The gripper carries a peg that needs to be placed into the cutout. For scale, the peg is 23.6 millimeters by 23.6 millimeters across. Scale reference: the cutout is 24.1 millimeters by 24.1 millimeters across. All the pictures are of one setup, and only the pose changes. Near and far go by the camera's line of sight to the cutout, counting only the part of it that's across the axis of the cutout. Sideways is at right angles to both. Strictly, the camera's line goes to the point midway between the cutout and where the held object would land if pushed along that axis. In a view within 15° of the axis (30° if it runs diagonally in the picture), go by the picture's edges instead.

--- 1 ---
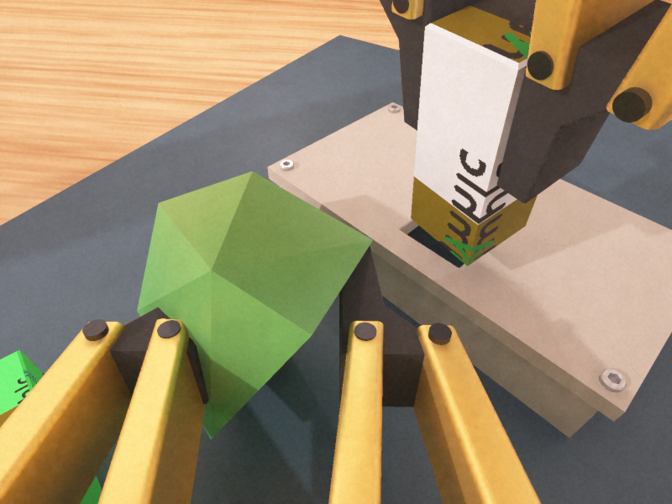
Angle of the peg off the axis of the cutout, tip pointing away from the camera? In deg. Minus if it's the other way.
6

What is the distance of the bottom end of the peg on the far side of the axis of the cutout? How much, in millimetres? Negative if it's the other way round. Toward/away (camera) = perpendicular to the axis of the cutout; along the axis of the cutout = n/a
-9.8

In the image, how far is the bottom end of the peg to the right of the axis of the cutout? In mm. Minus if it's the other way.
4.3

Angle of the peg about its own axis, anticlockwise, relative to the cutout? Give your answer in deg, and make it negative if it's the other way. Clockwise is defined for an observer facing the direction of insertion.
-9

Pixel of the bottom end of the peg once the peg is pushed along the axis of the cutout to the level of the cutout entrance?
(457, 252)

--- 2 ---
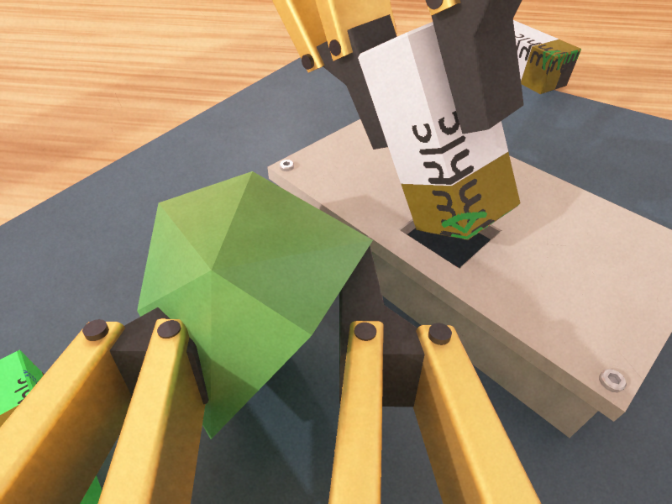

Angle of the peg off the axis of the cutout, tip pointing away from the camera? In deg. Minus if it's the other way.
-14

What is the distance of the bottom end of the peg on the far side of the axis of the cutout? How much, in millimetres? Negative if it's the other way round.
-0.7

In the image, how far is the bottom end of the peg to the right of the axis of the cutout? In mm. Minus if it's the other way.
4.2

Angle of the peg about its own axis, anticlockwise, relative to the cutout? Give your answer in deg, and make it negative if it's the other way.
-10

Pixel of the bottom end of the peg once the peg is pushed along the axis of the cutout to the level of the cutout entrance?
(462, 234)

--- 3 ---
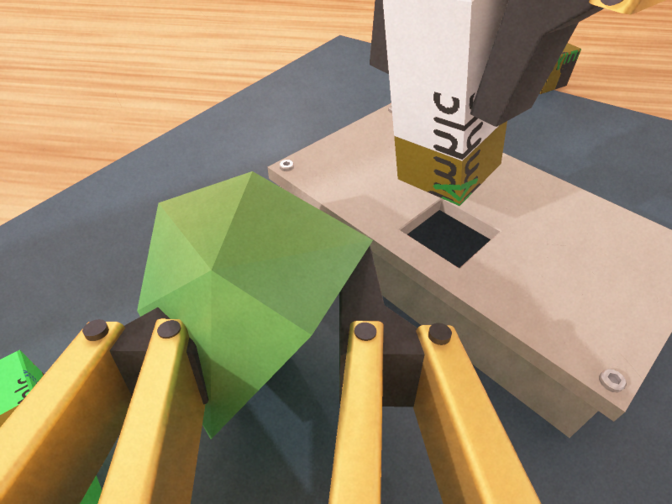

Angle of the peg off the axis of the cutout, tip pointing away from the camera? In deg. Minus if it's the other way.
6

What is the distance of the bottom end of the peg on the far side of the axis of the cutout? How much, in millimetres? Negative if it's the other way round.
8.5

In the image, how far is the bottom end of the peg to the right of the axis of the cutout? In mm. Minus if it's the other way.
-5.0

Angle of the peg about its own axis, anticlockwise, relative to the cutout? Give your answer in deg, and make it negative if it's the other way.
2

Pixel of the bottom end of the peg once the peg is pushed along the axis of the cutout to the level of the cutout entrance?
(439, 211)

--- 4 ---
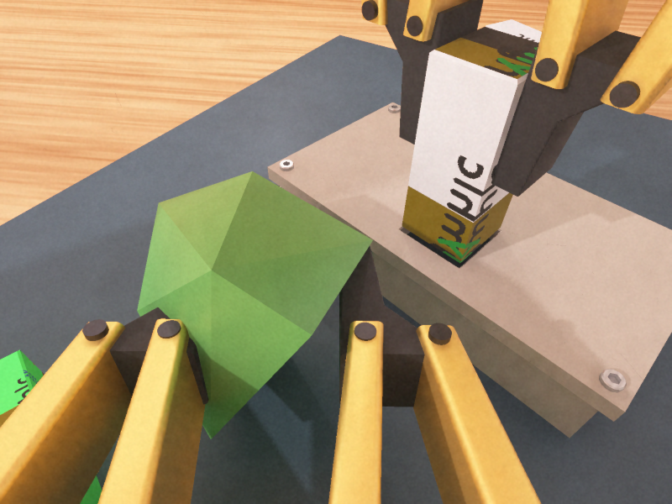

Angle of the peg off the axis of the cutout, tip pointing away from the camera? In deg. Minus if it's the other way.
0

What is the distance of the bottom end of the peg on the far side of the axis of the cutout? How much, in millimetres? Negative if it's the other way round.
0.0

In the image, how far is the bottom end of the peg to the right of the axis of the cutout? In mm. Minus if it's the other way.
0.0

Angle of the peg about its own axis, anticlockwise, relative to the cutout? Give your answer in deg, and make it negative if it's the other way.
0

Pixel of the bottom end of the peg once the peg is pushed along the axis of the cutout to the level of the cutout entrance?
(450, 229)

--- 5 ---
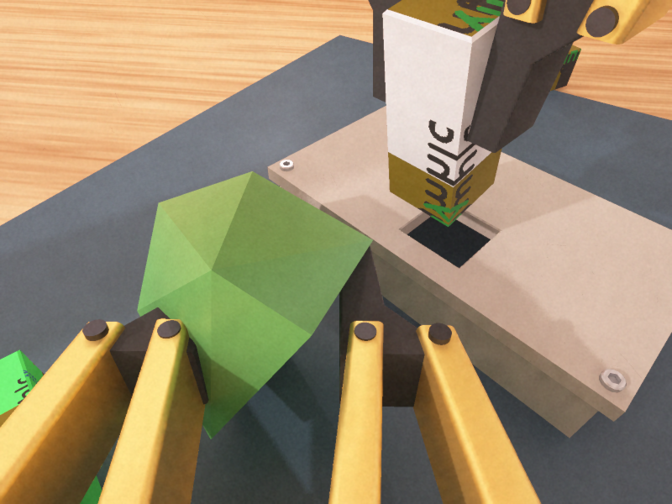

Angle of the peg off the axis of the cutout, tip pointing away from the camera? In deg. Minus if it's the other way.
9

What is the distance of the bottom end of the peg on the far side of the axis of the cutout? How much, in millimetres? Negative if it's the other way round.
3.7

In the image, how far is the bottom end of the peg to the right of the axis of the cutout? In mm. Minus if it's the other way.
-6.2

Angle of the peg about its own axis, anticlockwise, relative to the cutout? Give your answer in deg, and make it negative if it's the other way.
0

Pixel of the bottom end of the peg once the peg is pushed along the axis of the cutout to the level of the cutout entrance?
(433, 218)
